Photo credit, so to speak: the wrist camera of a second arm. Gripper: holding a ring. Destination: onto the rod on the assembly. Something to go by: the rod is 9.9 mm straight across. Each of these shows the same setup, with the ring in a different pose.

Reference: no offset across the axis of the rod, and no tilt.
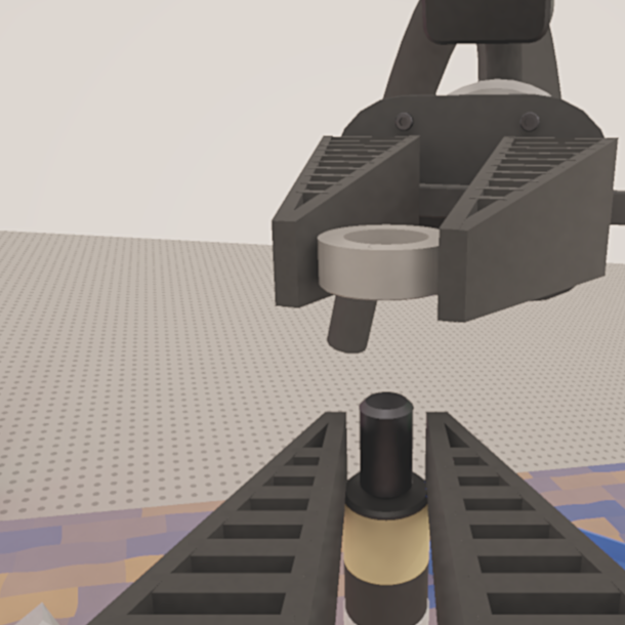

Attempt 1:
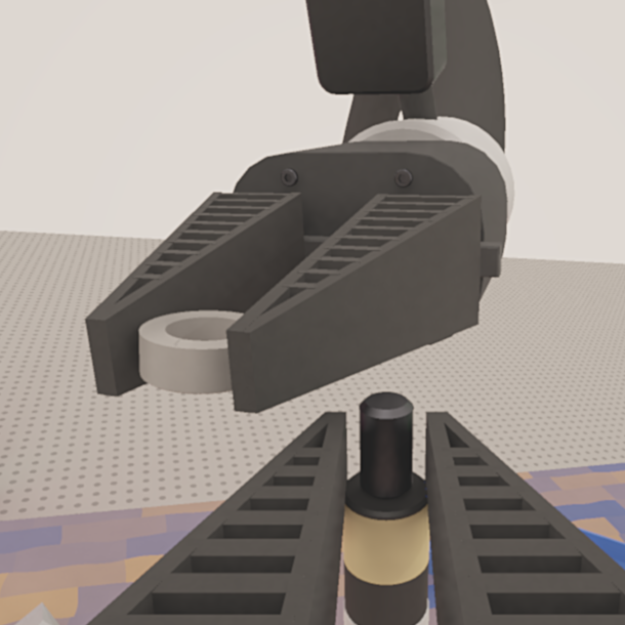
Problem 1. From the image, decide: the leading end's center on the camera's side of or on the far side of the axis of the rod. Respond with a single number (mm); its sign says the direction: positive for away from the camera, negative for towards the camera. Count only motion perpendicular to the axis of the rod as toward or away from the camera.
8.2
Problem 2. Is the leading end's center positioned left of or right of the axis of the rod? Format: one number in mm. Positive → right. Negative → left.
-31.7
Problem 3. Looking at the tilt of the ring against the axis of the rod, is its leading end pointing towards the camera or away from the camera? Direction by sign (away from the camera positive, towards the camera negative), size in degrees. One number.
-1
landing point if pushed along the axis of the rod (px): (209, 392)

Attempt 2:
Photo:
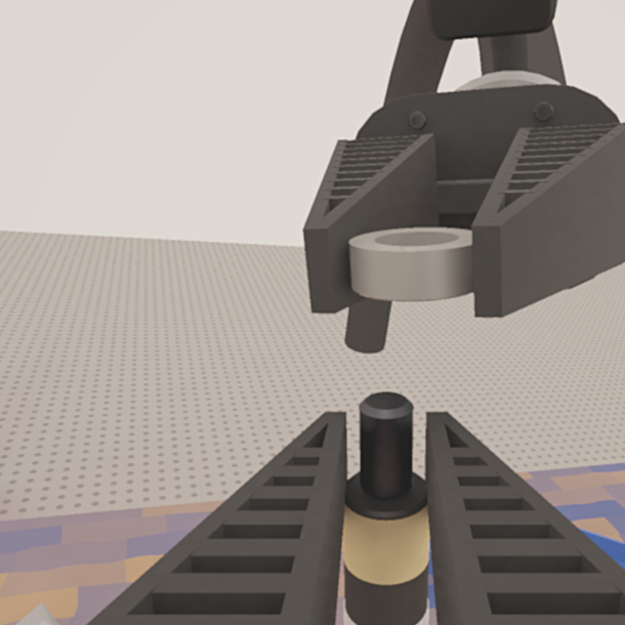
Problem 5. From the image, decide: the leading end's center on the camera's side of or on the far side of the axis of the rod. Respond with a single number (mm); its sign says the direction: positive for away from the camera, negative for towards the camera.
0.8
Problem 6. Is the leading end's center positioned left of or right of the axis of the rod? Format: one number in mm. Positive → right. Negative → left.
5.4
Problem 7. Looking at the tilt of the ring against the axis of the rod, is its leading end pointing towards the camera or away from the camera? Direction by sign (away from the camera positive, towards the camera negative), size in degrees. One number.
-1
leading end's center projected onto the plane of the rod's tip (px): (416, 398)

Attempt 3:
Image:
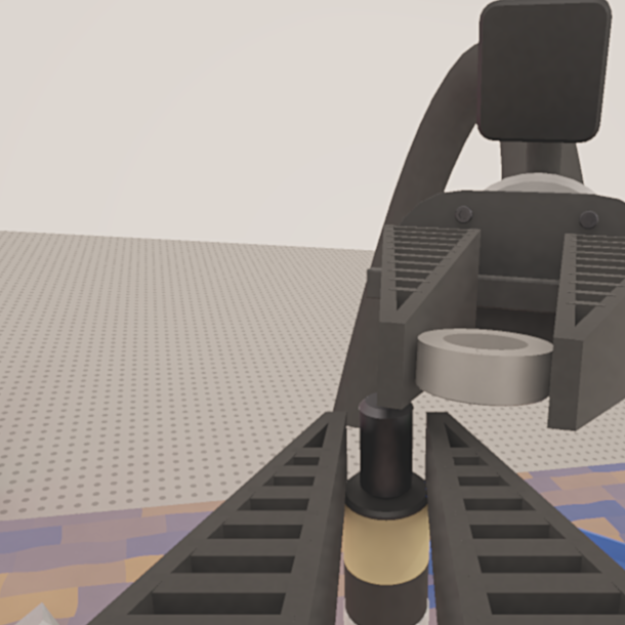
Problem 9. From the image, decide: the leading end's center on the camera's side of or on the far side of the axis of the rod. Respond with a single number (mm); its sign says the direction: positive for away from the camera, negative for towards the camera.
-3.1
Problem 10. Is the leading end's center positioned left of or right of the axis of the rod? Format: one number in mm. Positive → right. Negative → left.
16.6
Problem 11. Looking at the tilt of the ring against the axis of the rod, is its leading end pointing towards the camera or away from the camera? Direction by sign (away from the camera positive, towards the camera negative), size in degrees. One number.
-9
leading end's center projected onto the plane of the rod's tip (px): (480, 411)

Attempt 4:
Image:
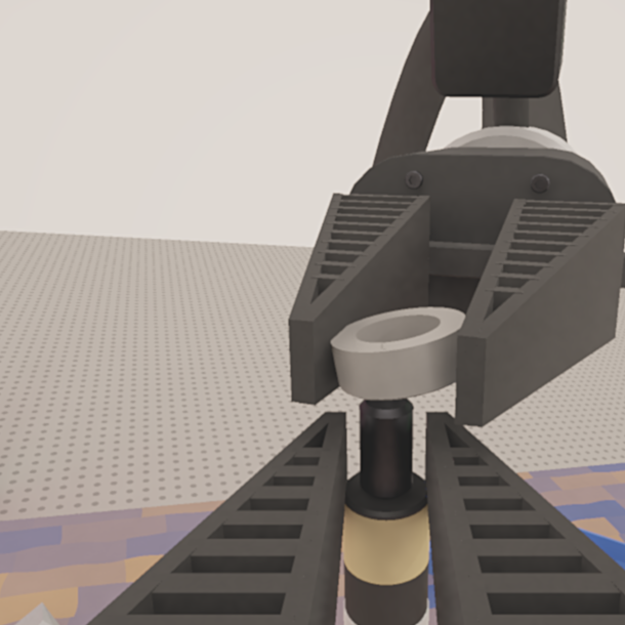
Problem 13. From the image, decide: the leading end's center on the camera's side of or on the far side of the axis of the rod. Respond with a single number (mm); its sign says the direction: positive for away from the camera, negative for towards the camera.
-4.8
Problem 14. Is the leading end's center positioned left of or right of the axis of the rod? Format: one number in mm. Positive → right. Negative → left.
3.4
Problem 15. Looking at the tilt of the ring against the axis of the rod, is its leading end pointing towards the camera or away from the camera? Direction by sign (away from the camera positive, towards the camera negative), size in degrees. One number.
-3
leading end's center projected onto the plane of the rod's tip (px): (405, 412)

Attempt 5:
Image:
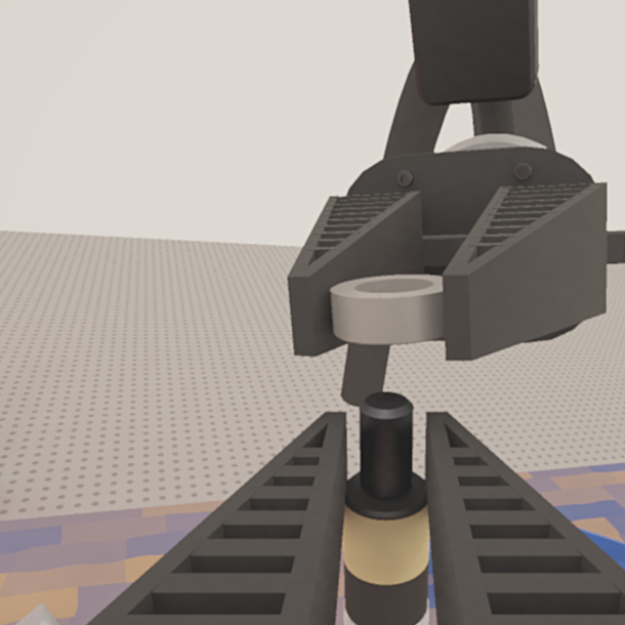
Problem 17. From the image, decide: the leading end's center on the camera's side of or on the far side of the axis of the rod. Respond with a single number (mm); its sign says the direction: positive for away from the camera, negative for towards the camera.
4.8
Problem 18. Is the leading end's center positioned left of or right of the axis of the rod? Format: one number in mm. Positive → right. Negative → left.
1.8
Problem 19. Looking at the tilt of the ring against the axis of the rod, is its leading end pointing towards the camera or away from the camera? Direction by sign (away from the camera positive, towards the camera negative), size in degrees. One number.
-5
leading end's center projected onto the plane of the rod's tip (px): (396, 389)

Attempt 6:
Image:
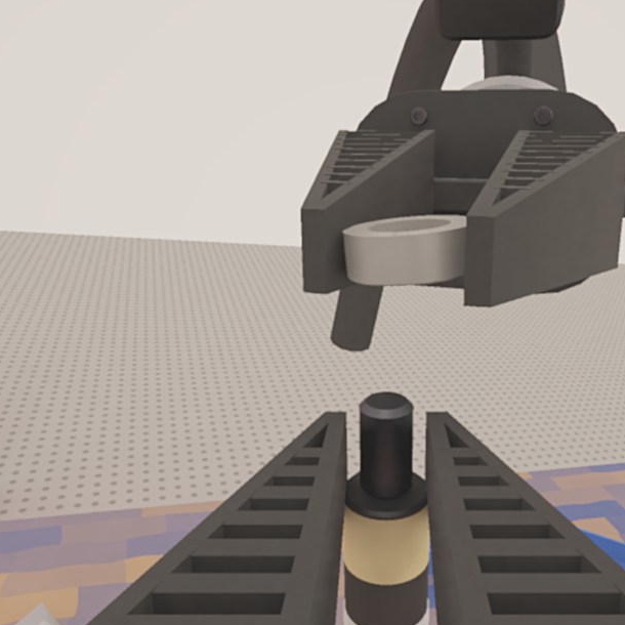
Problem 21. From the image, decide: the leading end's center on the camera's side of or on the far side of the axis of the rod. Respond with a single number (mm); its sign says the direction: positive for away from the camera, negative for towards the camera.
3.0
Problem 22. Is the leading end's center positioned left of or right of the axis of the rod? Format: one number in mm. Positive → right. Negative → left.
4.5
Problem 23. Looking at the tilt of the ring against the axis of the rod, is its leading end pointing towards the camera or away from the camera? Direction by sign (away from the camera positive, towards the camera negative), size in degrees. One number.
-2
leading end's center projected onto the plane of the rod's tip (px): (411, 393)

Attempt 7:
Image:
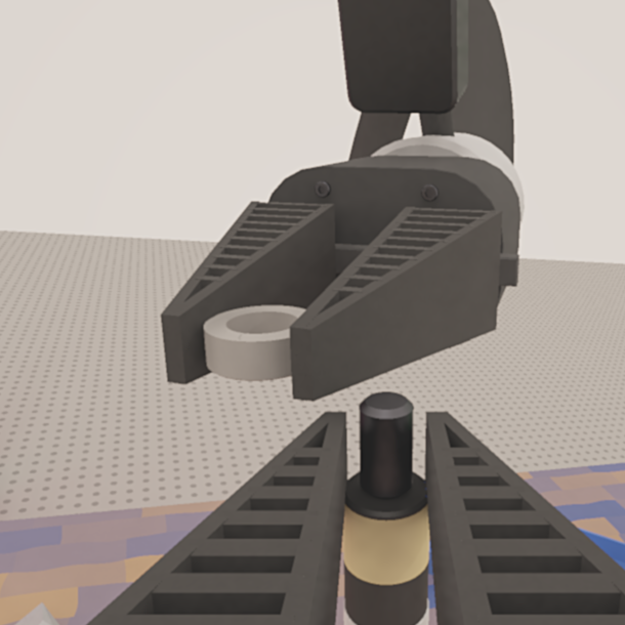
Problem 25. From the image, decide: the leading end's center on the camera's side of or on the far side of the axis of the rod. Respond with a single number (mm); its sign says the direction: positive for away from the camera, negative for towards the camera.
18.9
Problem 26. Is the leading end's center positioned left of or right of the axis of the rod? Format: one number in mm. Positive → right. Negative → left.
-22.8
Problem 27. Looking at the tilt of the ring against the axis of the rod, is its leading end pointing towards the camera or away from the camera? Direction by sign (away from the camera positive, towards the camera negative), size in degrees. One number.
0
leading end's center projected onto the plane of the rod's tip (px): (265, 365)
